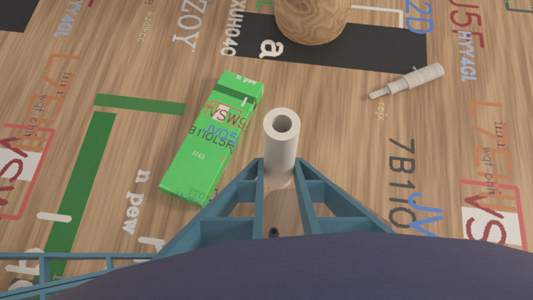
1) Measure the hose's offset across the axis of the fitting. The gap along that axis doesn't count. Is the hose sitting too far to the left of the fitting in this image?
No
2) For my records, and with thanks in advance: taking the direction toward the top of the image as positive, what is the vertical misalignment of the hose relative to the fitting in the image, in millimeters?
+11.4 mm
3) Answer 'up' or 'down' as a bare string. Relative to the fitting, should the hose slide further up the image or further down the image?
down
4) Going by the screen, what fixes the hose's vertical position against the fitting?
Bring it lower
